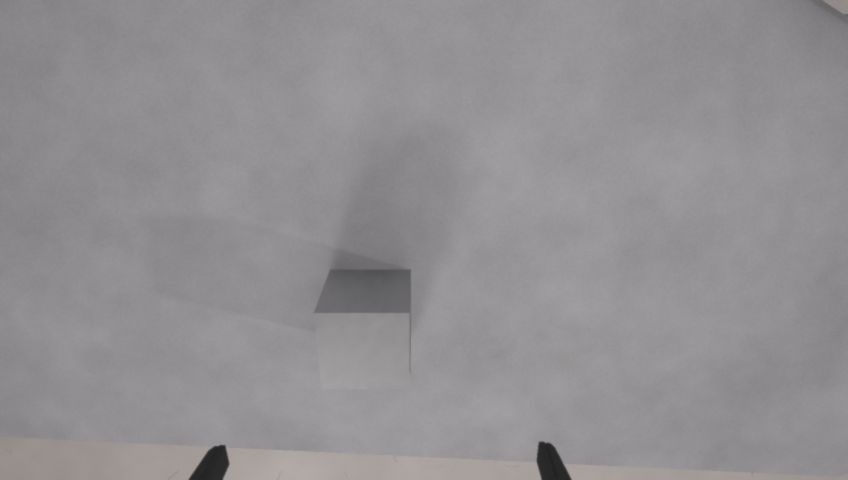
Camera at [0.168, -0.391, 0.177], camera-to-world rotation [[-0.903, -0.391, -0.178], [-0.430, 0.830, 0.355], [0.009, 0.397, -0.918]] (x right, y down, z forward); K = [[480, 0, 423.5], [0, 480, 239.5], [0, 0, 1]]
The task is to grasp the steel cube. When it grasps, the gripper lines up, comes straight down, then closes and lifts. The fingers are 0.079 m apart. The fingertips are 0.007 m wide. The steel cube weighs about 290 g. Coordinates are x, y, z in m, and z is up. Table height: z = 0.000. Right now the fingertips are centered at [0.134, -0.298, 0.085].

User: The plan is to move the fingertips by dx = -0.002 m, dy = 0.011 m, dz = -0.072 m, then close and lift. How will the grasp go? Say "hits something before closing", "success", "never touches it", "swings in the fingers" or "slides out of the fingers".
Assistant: success

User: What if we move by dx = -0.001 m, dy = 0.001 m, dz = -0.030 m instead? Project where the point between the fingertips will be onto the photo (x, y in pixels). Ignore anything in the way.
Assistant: [390, 380]

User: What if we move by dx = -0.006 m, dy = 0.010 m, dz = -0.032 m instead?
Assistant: [395, 399]

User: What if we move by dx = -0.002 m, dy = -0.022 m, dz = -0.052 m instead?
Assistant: [424, 286]

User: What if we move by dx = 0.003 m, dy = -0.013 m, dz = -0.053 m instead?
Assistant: [401, 300]

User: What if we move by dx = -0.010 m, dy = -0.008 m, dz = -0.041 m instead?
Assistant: [429, 346]
